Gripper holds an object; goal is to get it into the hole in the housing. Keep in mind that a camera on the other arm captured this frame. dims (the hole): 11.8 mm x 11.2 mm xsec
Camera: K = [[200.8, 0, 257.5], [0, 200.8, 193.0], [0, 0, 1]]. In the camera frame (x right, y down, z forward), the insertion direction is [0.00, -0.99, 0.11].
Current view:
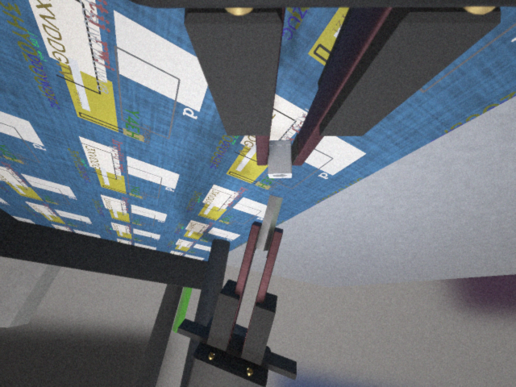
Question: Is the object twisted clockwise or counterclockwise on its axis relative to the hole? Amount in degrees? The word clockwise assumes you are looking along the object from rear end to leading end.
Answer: Can't tell exactly from this view: probably between 5 degrees clockwise and 29 degrees counterclockwise. A closer look or another angle would help.
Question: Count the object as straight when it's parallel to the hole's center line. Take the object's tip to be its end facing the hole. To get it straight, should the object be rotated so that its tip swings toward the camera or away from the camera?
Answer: Away from the camera
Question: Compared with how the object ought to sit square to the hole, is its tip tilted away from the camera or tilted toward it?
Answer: Toward it
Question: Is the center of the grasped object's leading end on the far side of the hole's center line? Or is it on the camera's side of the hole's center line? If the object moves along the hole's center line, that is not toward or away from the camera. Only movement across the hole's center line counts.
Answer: Far side
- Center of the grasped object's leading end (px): (275, 196)
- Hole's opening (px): (280, 176)
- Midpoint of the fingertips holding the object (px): (268, 226)
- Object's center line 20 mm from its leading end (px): (269, 218)
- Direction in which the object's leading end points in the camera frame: [0.25, -0.96, -0.10]
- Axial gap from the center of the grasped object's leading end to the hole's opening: 12 mm
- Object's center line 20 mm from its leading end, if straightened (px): (276, 220)
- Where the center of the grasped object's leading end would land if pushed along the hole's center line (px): (275, 181)
